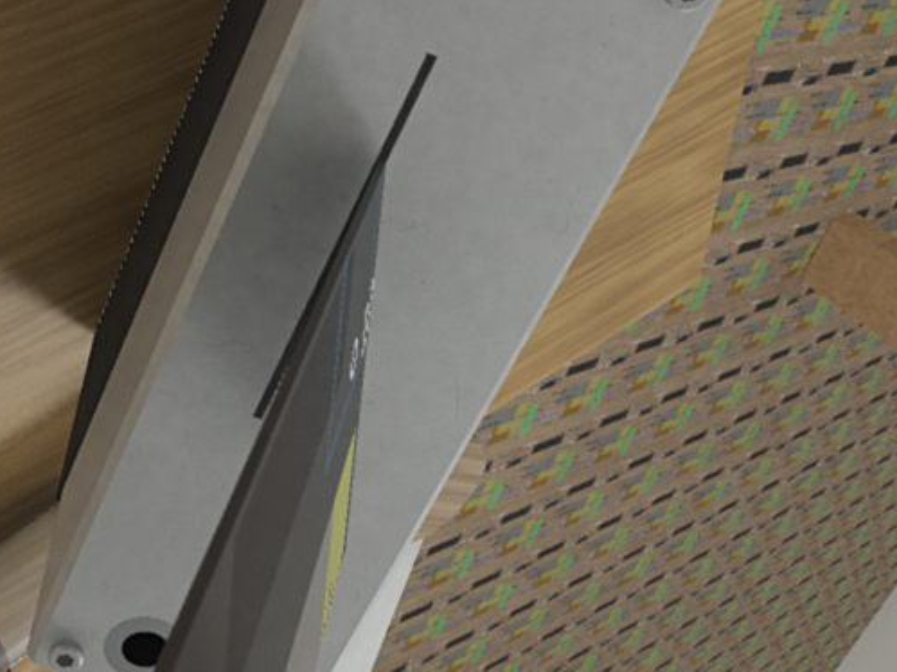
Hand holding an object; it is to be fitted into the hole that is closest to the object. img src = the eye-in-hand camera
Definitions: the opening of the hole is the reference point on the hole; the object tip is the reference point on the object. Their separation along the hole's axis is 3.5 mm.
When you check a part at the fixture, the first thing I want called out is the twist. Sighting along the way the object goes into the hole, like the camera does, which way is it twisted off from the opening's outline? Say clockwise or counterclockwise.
counterclockwise
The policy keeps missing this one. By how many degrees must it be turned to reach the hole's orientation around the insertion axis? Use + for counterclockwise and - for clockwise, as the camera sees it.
-18.6°
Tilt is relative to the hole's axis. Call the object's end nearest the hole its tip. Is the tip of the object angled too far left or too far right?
Too far right
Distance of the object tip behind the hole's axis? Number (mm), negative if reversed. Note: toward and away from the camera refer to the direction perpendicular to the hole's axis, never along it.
+15
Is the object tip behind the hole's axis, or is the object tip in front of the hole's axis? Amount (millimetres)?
Behind, 15 mm
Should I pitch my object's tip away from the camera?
No.
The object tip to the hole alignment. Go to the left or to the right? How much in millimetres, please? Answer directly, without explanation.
Left, 1 mm
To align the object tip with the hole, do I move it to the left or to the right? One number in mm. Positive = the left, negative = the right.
+1
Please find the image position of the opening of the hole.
[338, 248]
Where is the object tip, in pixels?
[361, 364]
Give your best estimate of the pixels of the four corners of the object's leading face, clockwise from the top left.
[377, 172], [385, 173], [346, 538], [340, 537]
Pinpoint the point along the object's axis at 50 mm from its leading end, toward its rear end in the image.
[276, 638]
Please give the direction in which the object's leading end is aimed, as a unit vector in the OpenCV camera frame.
[0.22, -0.26, 0.94]
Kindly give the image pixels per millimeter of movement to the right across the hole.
8.1
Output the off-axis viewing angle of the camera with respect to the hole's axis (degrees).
28.6 degrees
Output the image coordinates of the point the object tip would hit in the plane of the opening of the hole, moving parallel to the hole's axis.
[359, 349]
